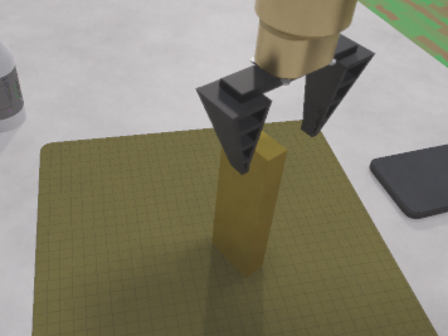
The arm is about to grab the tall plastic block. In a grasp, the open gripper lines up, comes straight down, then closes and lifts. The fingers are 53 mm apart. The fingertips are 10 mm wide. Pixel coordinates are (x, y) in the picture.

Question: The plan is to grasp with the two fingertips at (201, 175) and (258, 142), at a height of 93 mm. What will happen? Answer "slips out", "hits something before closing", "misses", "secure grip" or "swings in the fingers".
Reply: secure grip
